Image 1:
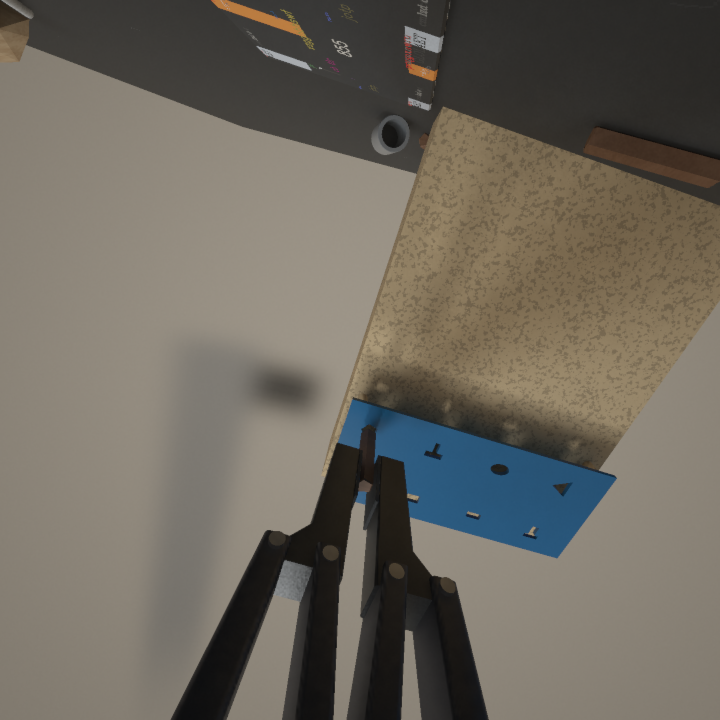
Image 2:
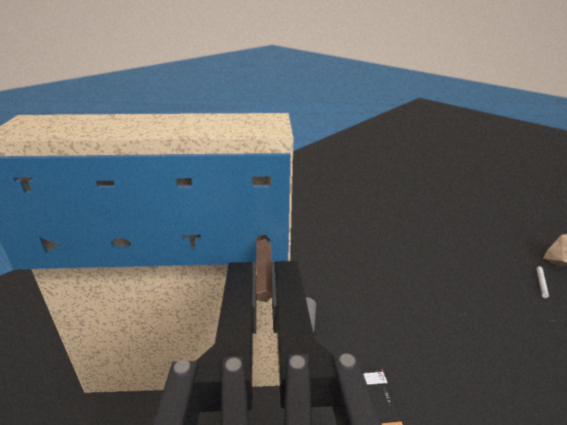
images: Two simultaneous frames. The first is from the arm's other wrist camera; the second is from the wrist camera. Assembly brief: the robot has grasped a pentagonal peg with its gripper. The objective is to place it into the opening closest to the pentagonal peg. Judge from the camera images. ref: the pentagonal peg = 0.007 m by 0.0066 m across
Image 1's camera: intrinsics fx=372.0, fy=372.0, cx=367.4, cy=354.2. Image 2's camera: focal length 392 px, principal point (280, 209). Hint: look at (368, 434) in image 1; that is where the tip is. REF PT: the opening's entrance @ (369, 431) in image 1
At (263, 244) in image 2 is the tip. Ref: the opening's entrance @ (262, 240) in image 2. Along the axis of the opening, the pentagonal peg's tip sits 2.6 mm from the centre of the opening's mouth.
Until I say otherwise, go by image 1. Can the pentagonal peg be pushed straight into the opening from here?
Yes. It's lined up and straight, so push it straight in.
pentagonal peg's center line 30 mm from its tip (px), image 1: (364, 479)
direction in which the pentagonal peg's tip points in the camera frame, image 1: [0.05, -0.38, 0.92]
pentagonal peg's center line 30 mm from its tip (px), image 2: (263, 289)
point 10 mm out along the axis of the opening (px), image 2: (263, 254)
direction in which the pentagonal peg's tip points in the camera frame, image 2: [-0.04, -0.54, 0.84]
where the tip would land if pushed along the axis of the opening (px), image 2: (263, 240)
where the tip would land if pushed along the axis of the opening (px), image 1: (368, 431)
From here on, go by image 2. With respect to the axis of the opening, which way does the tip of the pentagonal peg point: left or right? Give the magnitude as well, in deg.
0°
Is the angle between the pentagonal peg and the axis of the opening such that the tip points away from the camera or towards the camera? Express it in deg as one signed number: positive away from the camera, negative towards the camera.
-1
